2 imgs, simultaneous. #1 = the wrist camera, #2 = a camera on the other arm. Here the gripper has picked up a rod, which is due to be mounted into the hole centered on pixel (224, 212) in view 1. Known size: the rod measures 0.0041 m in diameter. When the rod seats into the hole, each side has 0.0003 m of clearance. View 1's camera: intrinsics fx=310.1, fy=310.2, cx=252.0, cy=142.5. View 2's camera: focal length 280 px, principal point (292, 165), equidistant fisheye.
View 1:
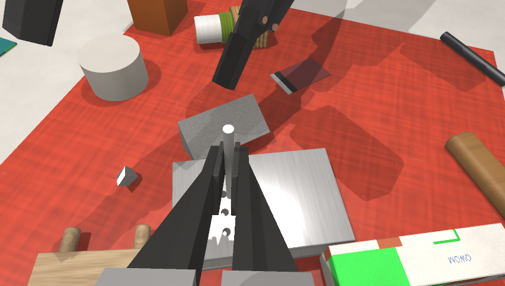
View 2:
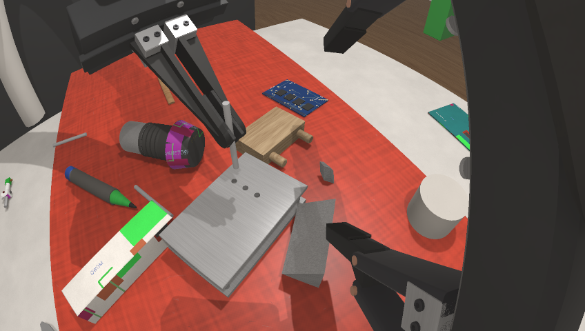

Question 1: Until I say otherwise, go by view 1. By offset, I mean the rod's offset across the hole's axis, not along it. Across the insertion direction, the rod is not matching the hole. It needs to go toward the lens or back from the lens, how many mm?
Back from the lens, 2.2 mm.
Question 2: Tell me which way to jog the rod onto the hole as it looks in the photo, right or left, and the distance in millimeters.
Left, 3.5 millimeters
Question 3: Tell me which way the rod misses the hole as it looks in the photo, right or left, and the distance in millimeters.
Right, 3.5 millimeters
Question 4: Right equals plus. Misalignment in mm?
3.5 mm
